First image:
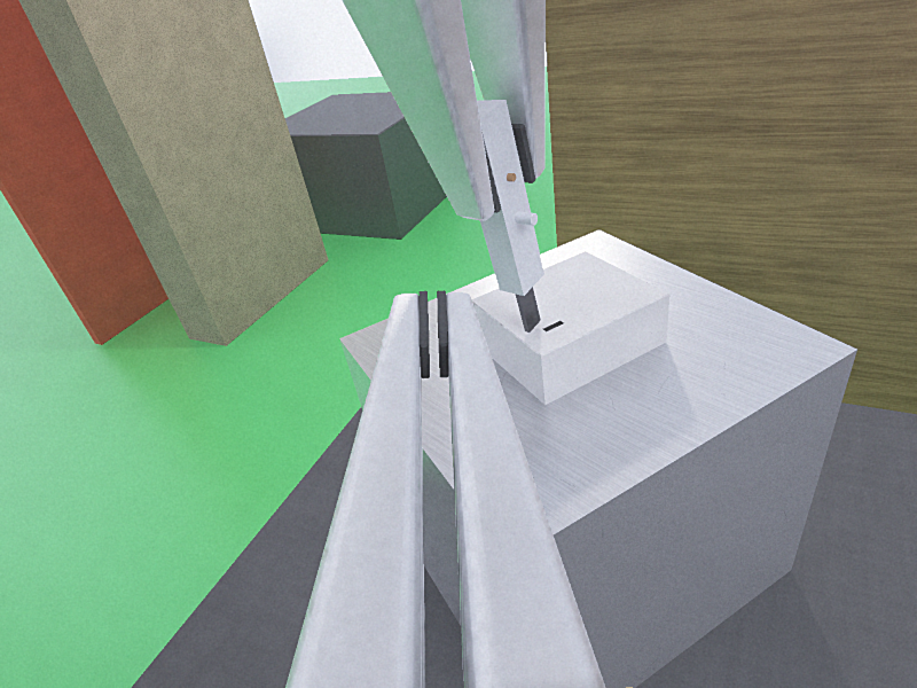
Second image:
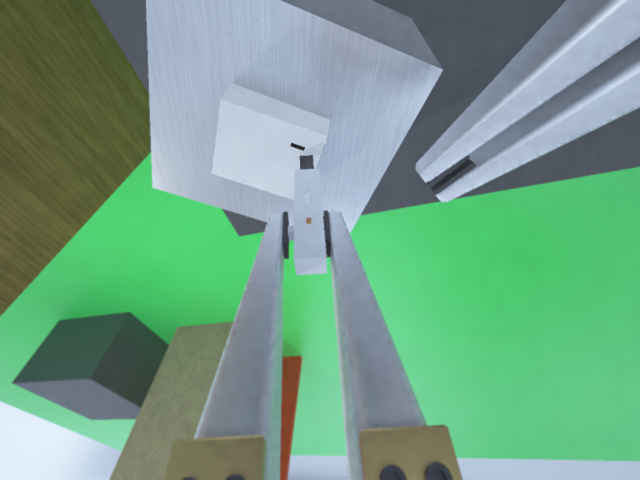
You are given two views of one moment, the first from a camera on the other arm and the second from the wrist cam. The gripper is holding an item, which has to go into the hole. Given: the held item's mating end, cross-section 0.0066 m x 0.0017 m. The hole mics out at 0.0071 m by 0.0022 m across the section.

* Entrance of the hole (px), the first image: x=553, y=326
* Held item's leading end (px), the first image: x=533, y=326
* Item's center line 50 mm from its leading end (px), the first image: x=496, y=181
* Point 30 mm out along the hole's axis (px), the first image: x=547, y=240
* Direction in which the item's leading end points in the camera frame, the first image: [0.27, 0.74, 0.61]
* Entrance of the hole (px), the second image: x=297, y=146
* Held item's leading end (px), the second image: x=306, y=156
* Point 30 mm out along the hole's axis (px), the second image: x=288, y=181
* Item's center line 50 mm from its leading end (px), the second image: x=309, y=227
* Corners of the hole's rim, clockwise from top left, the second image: x=291, y=142, x=305, y=147, x=303, y=151, x=290, y=146
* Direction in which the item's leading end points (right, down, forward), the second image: [-0.05, -0.73, 0.68]
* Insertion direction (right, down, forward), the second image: [0.08, -0.69, 0.72]
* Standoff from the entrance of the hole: 0.9 mm
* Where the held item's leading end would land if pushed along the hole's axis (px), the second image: x=306, y=155
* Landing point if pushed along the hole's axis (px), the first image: x=533, y=328
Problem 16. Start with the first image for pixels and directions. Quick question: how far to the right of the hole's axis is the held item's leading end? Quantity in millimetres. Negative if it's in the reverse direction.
-6.3
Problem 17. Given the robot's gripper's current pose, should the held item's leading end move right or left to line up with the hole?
Right
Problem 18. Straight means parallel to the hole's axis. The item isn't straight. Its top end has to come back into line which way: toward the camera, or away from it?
away
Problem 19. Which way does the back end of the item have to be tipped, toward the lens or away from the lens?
Away from the lens
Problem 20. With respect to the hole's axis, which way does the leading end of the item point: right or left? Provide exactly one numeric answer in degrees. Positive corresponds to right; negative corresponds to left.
7
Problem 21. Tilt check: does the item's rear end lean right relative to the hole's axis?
No
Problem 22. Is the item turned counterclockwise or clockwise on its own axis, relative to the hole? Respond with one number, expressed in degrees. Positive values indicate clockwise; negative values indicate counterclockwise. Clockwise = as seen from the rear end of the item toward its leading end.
-21
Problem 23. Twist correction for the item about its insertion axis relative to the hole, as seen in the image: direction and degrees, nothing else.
clockwise 21°
